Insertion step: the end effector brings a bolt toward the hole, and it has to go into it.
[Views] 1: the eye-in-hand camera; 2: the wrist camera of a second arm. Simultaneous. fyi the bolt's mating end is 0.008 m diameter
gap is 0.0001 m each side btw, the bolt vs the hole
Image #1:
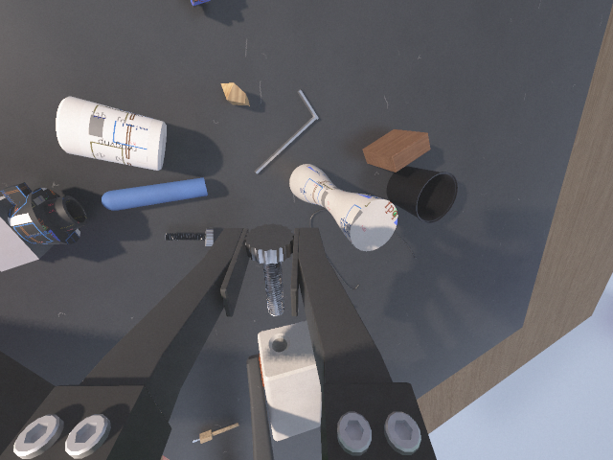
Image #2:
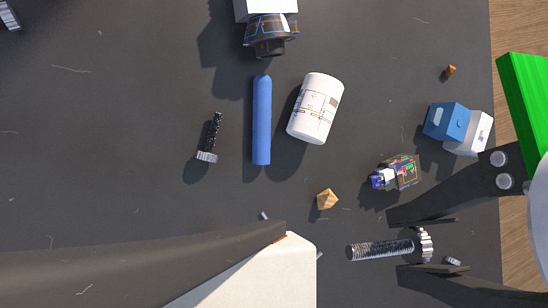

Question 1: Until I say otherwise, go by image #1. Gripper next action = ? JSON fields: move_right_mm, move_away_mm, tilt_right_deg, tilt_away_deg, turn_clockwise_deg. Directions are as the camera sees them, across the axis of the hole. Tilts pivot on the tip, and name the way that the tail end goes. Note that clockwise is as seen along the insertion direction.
{"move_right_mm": 0.0, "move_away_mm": 0.0, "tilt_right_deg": 0, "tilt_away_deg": 0, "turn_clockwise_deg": 0}
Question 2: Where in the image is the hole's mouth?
(279, 342)
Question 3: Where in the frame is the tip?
(276, 309)
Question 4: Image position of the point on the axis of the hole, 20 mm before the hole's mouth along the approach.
(277, 318)
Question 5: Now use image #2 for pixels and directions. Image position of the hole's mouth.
(299, 258)
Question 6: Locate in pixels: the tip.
(349, 252)
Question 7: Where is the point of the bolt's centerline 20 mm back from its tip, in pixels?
(383, 248)
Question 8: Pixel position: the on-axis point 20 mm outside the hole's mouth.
(338, 254)
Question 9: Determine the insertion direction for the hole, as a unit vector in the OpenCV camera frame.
[-0.94, 0.00, -0.34]
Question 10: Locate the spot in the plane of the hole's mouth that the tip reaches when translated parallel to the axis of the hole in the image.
(299, 258)
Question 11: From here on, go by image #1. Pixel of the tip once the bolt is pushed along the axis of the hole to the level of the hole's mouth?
(279, 342)
